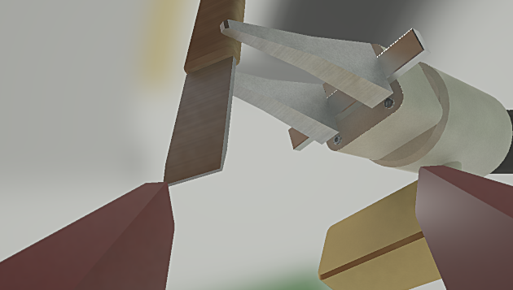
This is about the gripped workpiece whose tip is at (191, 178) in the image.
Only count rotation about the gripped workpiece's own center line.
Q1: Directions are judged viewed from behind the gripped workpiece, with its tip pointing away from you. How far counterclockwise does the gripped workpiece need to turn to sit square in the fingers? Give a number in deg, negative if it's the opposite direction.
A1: -27.5

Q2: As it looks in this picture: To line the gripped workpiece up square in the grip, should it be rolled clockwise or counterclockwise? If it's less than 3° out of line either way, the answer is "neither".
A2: counterclockwise

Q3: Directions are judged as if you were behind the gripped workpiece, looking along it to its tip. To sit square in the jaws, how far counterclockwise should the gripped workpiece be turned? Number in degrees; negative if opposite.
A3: -27.5

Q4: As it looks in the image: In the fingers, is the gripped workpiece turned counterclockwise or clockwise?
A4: clockwise
